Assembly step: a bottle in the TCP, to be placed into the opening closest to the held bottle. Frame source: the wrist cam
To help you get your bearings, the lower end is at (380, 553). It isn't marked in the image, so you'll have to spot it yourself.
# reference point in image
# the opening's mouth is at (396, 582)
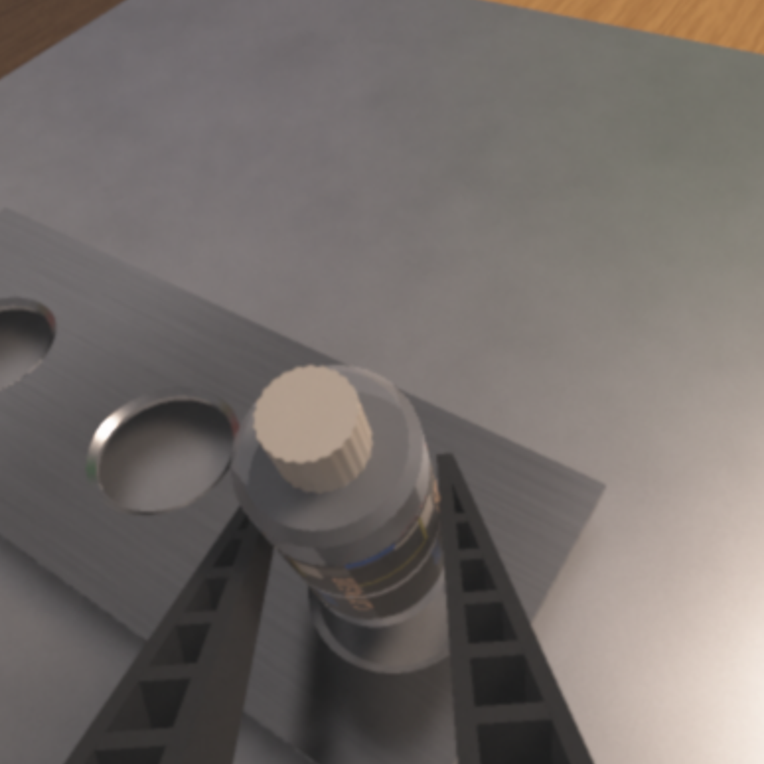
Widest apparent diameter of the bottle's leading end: 127 px
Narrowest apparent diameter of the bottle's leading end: 120 px
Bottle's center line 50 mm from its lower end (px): (334, 466)
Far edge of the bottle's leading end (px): (367, 496)
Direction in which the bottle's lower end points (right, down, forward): [0.12, 0.52, 0.84]
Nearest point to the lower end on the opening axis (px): (394, 571)
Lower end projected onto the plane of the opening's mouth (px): (382, 564)
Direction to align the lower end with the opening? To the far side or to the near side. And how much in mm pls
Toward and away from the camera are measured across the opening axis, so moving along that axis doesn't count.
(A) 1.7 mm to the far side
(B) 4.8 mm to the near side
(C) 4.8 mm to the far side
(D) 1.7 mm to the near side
B
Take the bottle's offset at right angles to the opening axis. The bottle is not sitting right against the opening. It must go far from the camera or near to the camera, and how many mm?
Near to the camera, by 4.8 mm.
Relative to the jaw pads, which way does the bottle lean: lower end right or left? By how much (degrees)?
Right, 3°
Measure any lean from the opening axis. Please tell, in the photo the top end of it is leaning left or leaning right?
left
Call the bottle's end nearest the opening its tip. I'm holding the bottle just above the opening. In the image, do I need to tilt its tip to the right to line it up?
No
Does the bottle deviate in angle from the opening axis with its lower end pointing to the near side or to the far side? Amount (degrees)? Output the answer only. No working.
Far side, 10°
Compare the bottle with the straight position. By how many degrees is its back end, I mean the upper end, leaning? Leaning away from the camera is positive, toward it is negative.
-10°
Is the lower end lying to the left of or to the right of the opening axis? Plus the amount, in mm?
Left, 2.3 mm
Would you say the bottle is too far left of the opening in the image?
Yes
